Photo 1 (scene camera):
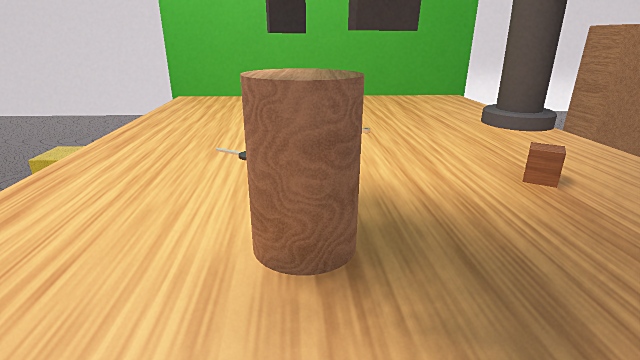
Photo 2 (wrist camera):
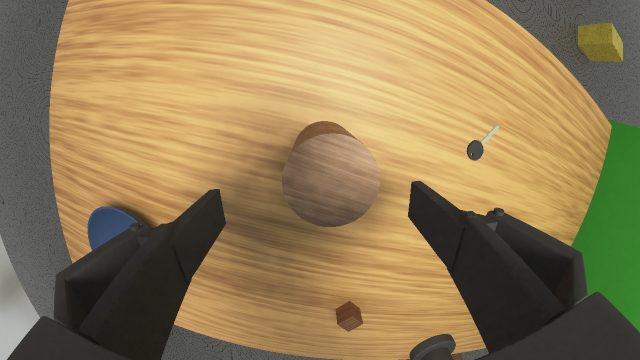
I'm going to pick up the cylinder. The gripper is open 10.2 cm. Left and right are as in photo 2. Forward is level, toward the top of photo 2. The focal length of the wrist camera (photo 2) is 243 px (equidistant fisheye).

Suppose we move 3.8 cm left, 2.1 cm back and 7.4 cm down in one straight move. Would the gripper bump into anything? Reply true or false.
true

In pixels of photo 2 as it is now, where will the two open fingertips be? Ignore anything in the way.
[214, 193] and [330, 189]

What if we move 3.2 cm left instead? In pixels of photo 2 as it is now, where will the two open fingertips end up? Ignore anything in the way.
[173, 206] and [352, 201]

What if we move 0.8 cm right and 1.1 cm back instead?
[238, 226] and [419, 217]

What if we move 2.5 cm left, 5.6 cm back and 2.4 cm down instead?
[214, 260] and [352, 259]

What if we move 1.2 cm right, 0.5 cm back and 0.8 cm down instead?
[247, 209] and [421, 201]
